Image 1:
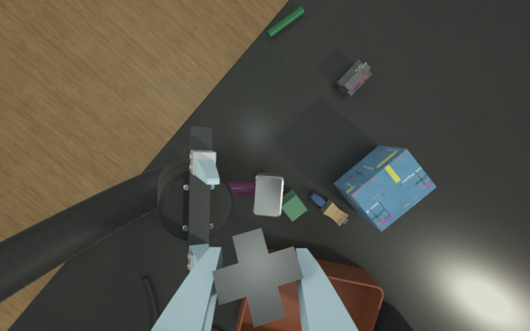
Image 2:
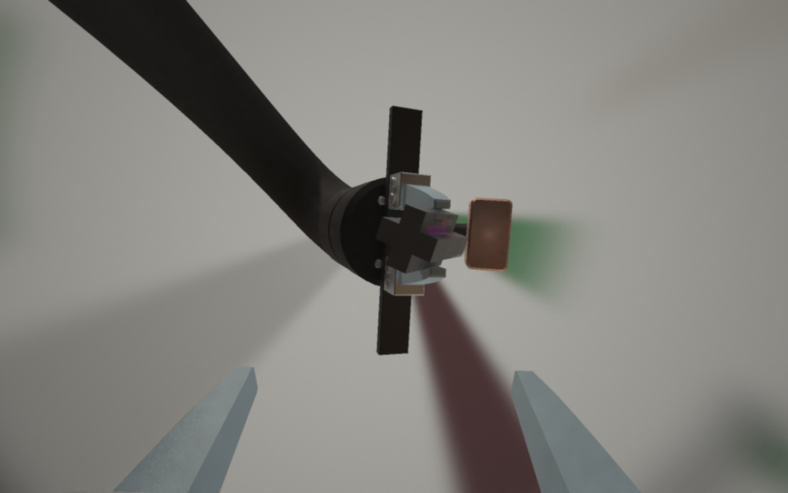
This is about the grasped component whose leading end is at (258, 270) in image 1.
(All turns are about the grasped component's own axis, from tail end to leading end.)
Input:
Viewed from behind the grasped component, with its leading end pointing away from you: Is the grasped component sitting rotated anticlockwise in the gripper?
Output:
Yes

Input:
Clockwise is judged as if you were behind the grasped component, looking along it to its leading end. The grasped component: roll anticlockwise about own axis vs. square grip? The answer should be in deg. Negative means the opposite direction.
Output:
17

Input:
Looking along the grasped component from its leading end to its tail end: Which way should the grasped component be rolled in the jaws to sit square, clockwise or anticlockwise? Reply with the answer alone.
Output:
Anticlockwise

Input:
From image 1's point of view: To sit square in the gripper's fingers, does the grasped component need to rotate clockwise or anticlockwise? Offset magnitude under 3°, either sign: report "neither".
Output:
Clockwise

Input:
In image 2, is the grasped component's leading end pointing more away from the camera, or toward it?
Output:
Toward
